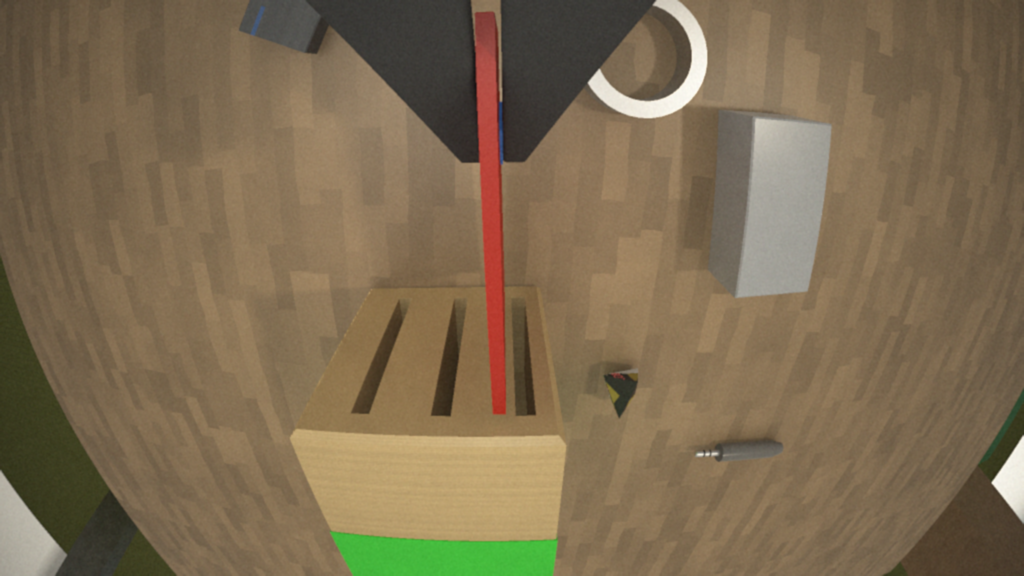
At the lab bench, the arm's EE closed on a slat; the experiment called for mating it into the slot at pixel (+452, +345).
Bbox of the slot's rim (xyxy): [430, 297, 468, 416]
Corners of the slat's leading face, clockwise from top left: (495, 285), (504, 285), (506, 414), (492, 415)
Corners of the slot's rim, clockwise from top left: (454, 297), (468, 297), (450, 416), (430, 416)
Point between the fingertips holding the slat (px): (493, 150)
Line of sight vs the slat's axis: 54°
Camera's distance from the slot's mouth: 12.9 cm
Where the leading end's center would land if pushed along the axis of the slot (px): (500, 350)

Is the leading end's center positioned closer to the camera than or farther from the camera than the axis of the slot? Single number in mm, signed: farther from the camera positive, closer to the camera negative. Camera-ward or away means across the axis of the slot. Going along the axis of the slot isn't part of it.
-3.8

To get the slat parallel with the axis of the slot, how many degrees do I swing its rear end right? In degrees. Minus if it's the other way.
1

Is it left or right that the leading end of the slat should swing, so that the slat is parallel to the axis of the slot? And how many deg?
1° left

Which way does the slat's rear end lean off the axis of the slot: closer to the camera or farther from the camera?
Closer

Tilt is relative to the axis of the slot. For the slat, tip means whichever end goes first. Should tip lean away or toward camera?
toward
